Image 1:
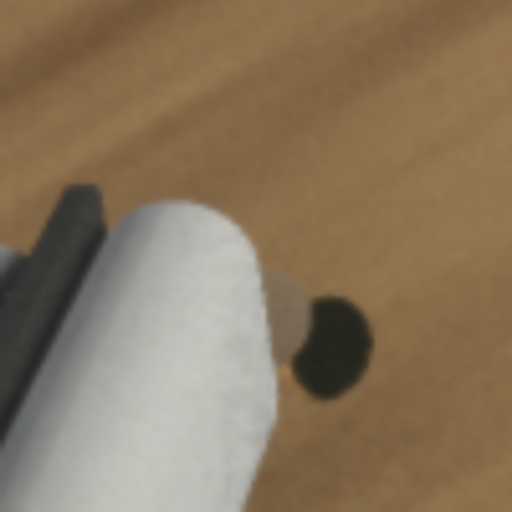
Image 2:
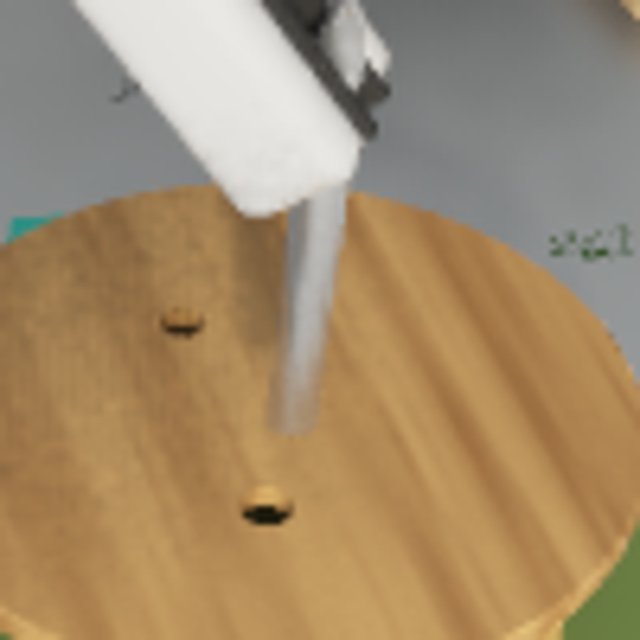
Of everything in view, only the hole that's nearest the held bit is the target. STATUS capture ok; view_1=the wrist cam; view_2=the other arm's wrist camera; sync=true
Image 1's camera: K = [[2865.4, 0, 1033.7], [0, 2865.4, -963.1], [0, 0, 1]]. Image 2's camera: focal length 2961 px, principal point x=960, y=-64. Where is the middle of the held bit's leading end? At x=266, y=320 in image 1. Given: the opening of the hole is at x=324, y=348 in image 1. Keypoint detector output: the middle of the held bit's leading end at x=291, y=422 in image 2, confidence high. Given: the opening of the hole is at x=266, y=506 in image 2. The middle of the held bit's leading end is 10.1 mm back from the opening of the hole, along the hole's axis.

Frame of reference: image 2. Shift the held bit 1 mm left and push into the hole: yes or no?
Yes. It's already straight, so go ahead.
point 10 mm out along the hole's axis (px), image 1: x=271, y=347
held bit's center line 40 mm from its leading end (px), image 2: x=336, y=54
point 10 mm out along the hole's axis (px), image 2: x=276, y=423
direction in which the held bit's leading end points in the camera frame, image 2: [-0.21, 0.84, 0.50]
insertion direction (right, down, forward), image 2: [-0.21, 0.84, 0.51]
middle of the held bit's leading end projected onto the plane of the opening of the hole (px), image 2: x=280, y=506
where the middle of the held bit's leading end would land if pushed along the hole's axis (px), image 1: x=320, y=322
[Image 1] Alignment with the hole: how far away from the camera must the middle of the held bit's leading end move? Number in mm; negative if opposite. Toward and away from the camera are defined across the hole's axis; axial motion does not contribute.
0
